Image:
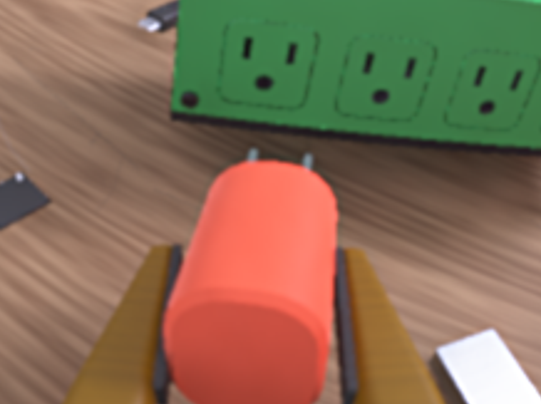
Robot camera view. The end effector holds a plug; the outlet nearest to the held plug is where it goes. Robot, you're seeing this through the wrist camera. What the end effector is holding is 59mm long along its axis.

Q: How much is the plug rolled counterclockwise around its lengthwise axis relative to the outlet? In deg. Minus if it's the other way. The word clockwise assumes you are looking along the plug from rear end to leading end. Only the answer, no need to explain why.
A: +7
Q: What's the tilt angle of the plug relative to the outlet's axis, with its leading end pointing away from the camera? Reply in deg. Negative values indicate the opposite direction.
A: +10
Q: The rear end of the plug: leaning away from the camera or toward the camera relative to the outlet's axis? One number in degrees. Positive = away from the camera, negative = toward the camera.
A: -10
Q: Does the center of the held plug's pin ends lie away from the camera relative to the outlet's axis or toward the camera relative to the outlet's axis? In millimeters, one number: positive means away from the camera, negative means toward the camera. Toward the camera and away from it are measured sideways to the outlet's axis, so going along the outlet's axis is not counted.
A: +6.1
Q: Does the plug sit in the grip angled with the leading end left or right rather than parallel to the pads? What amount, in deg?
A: Right, 7 deg
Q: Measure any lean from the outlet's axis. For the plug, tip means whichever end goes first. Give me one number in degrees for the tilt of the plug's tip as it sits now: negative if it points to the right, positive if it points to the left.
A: -6°
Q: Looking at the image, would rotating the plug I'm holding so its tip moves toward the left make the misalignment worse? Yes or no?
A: No
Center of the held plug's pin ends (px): (279, 181)
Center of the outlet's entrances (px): (266, 66)
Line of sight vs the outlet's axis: 32 deg
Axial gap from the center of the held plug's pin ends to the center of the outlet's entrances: 42.0 mm
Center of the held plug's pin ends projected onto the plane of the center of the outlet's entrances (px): (277, 83)
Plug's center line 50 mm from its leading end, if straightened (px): (283, 361)
